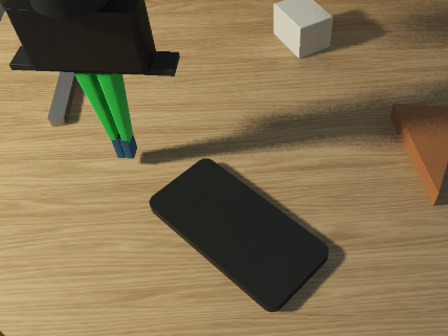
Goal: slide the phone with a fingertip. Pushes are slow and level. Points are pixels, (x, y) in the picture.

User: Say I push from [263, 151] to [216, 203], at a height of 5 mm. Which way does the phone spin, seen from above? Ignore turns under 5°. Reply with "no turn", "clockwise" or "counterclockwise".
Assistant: counterclockwise
